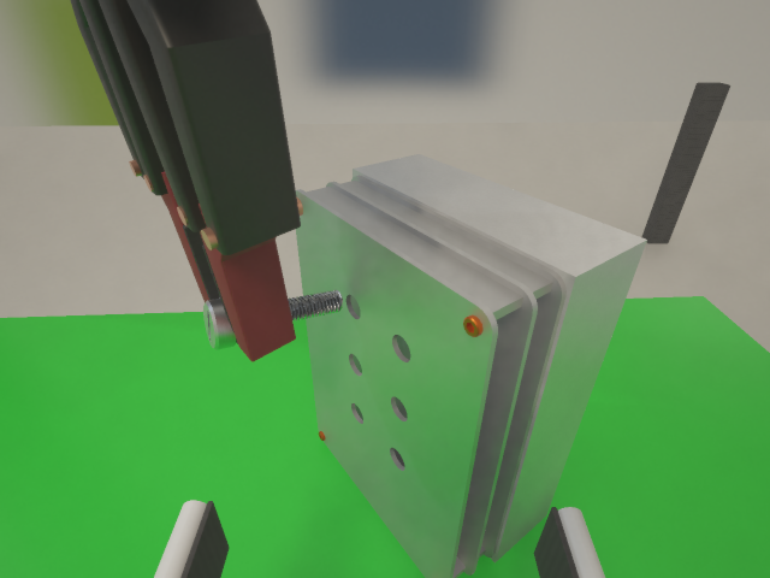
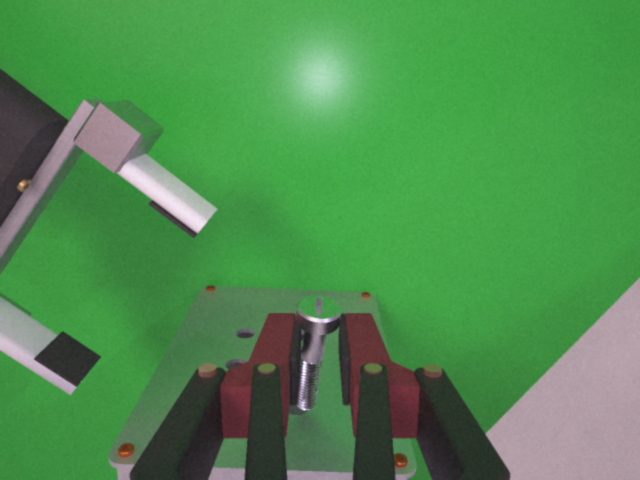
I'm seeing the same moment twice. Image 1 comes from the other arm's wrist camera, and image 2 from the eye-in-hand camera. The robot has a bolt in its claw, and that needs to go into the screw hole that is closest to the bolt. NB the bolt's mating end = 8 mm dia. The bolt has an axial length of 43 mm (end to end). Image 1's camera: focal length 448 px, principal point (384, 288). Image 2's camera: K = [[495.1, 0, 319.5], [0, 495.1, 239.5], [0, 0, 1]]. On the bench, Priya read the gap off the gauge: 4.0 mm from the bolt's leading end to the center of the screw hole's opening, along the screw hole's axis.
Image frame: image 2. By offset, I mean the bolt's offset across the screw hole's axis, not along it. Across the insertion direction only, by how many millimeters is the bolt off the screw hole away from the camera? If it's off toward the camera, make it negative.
-2.6 mm
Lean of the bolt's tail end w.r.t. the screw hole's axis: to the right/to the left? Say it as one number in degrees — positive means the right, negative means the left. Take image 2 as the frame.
+4
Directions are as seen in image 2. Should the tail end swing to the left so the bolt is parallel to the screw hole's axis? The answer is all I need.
Yes
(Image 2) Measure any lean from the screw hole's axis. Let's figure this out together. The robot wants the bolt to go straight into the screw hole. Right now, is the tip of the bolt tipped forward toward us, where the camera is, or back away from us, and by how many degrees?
Back away from us, 8 degrees.
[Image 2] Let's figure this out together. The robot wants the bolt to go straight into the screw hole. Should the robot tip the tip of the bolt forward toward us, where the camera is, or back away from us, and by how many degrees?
Forward toward us, 8 degrees.
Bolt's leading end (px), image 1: (338, 300)
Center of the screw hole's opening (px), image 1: (353, 307)
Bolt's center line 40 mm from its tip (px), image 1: (220, 323)
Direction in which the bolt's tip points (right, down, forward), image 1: [0.84, -0.16, 0.52]
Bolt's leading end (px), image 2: (305, 402)
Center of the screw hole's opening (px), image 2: (296, 407)
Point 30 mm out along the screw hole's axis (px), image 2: (299, 336)
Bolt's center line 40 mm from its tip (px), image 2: (317, 314)
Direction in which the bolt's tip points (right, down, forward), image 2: [-0.12, 0.89, 0.45]
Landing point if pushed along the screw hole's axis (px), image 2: (304, 411)
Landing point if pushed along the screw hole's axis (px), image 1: (347, 296)
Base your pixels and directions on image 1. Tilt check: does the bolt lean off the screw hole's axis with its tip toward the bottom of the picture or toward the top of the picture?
Down
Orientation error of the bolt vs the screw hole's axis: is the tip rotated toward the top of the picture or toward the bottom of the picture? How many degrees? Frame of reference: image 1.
Down, 9°
